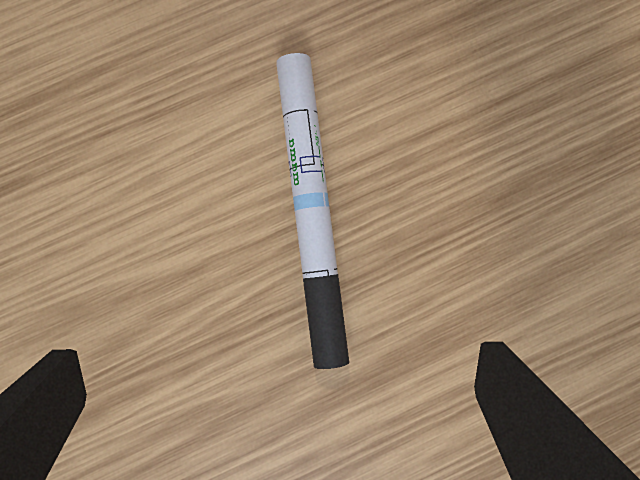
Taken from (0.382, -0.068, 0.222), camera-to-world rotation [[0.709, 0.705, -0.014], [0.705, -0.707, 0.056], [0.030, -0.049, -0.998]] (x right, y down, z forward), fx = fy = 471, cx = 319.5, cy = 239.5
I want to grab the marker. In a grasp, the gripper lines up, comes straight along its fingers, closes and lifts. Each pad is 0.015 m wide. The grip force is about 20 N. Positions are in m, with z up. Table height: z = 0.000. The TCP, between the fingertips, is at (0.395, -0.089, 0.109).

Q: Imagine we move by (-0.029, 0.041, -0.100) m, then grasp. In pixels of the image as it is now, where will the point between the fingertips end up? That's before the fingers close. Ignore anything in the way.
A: (311, 208)

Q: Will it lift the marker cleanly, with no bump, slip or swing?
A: Yes.

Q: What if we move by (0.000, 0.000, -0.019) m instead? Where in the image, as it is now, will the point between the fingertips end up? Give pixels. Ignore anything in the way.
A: (285, 353)

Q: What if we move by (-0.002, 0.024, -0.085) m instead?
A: (329, 279)

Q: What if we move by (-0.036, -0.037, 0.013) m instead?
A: (23, 389)

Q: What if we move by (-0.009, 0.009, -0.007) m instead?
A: (283, 310)

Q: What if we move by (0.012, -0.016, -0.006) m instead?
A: (272, 447)

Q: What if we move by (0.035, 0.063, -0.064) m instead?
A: (473, 275)

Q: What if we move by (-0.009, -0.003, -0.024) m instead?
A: (256, 334)
